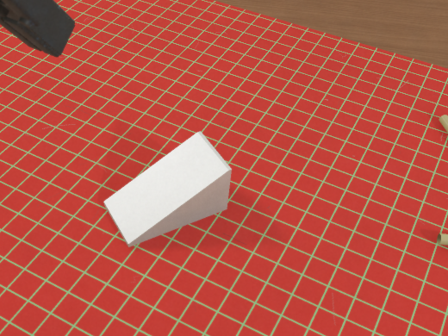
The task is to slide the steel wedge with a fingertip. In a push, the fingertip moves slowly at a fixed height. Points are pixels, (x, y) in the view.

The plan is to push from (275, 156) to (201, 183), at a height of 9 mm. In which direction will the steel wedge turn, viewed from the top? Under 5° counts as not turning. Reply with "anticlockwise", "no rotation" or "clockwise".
no rotation
